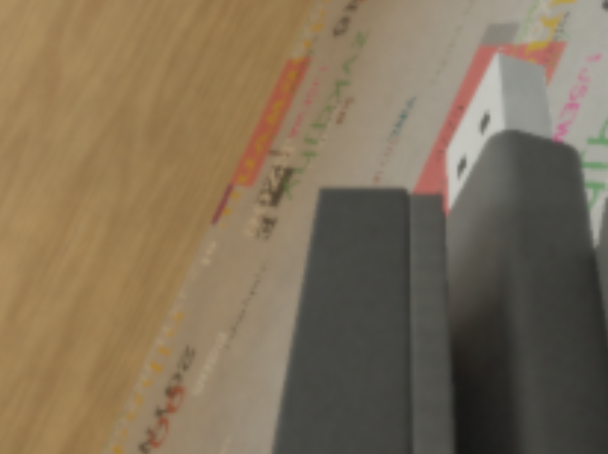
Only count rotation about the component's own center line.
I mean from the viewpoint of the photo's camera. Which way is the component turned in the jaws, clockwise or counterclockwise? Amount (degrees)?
18 degrees clockwise
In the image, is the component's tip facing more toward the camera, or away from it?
away
